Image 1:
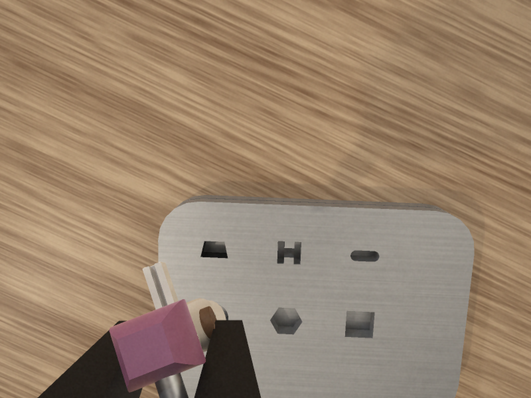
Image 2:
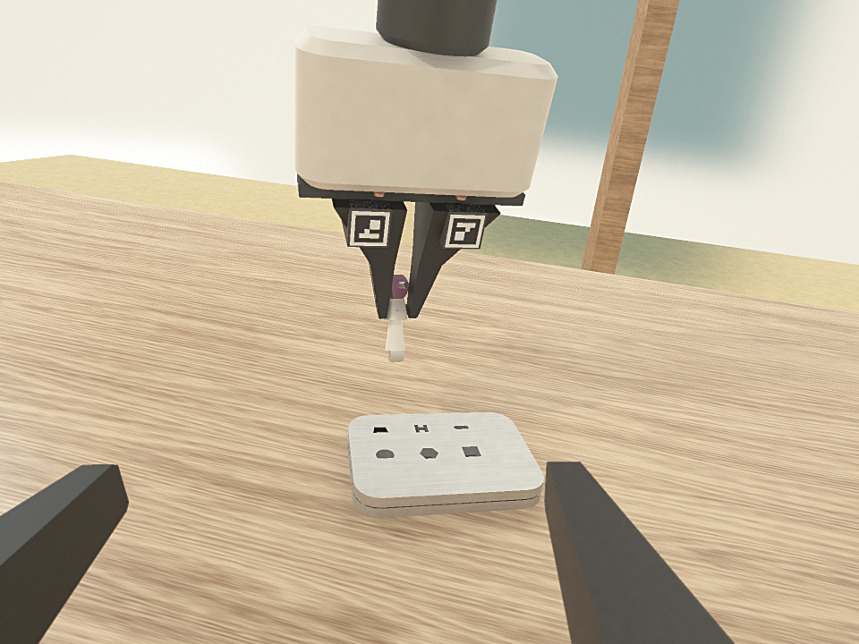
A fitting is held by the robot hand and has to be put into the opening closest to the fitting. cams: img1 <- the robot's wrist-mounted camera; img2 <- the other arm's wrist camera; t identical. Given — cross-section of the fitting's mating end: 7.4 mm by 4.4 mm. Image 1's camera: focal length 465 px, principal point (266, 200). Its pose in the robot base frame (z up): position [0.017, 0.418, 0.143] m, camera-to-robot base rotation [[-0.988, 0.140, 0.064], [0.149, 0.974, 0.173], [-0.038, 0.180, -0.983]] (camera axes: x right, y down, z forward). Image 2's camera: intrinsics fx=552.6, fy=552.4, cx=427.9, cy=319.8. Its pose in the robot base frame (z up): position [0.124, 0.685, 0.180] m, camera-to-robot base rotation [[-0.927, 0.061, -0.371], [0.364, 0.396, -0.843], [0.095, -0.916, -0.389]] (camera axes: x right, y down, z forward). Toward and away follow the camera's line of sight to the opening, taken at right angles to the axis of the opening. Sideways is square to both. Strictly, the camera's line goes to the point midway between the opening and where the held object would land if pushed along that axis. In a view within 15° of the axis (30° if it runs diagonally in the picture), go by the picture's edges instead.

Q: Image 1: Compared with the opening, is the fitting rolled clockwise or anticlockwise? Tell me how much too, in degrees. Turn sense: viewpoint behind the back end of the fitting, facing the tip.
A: anticlockwise, 24 deg
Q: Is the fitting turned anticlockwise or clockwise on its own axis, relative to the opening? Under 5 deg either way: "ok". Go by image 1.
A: anticlockwise
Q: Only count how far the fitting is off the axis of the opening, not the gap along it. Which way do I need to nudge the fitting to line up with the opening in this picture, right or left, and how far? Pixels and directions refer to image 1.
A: Left, 5.2 mm
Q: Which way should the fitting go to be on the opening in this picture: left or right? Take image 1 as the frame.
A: left
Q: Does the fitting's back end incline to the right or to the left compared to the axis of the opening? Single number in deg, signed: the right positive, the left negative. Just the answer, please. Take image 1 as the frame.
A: -8
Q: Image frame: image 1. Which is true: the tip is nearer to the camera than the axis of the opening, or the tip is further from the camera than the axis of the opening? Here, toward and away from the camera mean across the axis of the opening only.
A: further
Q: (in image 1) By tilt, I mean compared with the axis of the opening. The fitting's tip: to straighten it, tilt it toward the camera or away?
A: Toward, by 19°.
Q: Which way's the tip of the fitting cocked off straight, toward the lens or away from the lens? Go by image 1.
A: Away
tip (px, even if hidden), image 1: (205, 320)
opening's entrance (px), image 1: (214, 249)
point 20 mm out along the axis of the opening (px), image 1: (202, 272)
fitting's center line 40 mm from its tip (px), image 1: (152, 347)
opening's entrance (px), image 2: (380, 429)
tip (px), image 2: (395, 361)
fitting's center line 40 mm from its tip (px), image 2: (395, 280)
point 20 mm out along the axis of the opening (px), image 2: (382, 397)
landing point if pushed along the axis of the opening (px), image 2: (389, 432)
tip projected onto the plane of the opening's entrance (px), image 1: (229, 259)
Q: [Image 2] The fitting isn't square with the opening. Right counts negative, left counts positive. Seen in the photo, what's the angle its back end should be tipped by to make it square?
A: -4°
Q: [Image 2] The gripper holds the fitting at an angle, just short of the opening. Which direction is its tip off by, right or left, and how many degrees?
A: Right, 4 degrees
